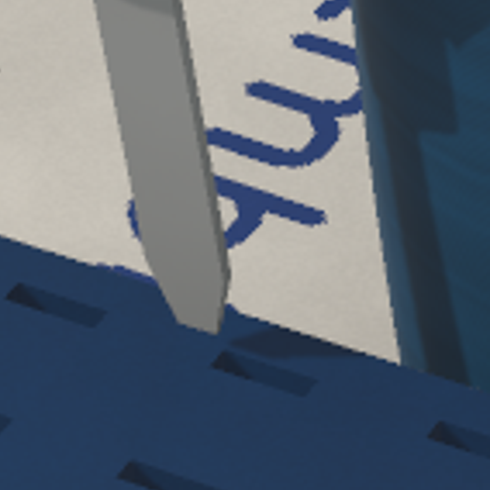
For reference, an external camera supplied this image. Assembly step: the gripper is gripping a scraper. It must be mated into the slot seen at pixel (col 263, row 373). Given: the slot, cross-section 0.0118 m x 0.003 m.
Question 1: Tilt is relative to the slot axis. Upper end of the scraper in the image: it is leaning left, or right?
left
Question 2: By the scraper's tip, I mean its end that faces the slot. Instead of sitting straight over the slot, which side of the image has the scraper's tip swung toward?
Right
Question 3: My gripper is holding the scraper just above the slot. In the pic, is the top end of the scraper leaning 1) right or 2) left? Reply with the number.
2
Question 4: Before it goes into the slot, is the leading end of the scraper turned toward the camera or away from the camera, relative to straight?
toward
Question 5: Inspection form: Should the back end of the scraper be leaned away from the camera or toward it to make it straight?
The back end should be leaned 5° toward the camera.
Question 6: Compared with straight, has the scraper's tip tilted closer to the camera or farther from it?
Closer to the camera.
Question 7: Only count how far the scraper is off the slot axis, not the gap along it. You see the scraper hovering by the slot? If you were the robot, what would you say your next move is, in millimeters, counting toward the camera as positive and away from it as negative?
+4.5 mm
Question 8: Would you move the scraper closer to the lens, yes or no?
Yes
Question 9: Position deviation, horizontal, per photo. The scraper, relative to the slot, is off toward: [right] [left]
Left
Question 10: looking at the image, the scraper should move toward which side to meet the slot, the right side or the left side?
the right side
